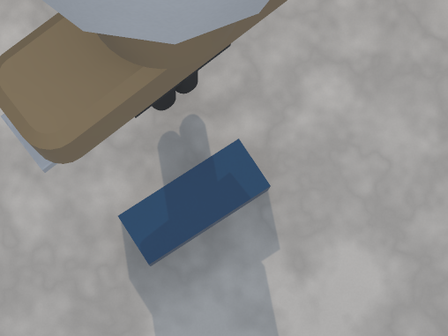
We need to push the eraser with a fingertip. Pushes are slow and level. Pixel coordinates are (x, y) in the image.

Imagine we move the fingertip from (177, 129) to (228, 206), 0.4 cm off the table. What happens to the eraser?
It slides, and turns clockwise by about 35° (seen from above).

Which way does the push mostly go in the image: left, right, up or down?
down
